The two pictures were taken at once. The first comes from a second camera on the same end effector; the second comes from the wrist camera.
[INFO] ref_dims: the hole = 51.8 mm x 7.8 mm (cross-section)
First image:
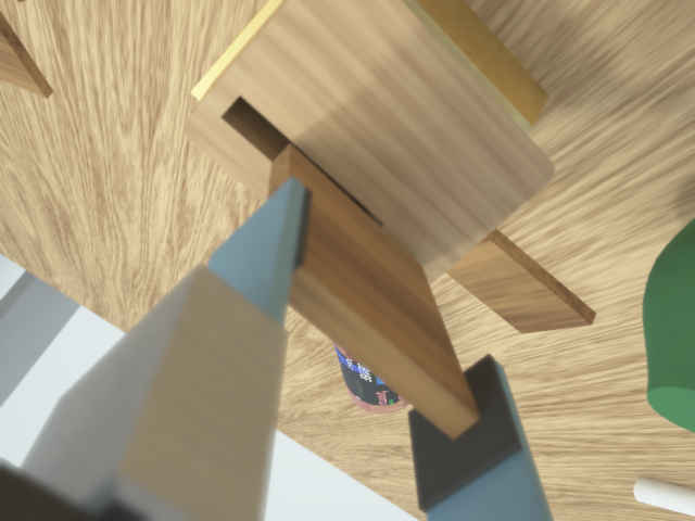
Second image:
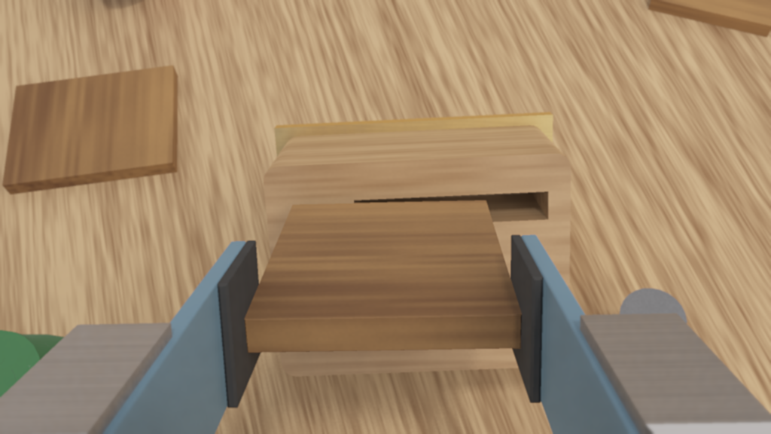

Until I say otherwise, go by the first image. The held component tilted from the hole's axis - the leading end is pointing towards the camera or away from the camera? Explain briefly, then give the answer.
Leading end at [350, 216]
50 mm back along its center line: [367, 306]
If it were straight, that would be at [358, 312]
The difference has a component of 5.9 px towards the camera
At about 4.21 px/mm, that's 5.9 / 4.21 = 1.4 mm
Its tail end leans asin(1.4 / 50) = 2° that way, so its leading end points away from the camera
So: away
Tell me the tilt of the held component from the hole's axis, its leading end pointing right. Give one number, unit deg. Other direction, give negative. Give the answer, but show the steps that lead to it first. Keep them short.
Leading end at [350, 216]
50 mm back along its center line: [367, 306]
If it were straight, that would be at [358, 312]
The difference has a component of 8.8 px right
At about 4.89 px/mm, that's 8.8 / 4.89 = 1.8 mm
Its tail end leans asin(1.8 / 50) = 2° that way, so its leading end points left
So: -2
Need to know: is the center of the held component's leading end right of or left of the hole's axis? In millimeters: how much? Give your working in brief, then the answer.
Leading end at [350, 216], hole at [305, 172]
Gap along the axis ≈ 2.6 mm
Pushed straight in, it lands at [349, 212]
Its miss has a component of 43.6 px right
Scale that way ≈ 3.7 px/mm
Offset = 43.6 / 3.7 = 11.8 mm
So: 11.8 mm right
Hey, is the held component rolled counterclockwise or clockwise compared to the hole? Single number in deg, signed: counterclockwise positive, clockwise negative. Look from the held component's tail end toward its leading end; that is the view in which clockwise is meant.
-1
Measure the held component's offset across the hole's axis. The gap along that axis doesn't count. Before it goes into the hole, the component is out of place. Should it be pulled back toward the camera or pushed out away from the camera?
Pulled back
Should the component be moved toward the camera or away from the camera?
toward the camera
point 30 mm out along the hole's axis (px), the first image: [302, 217]
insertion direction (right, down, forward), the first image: [-0.03, -0.45, 0.89]
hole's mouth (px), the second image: [451, 209]
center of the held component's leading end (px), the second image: [389, 214]
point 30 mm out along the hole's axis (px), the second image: [459, 245]
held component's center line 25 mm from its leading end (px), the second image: [387, 249]
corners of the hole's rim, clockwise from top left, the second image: [353, 200], [548, 191], [548, 219], [355, 228]
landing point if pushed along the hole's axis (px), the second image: [389, 211]
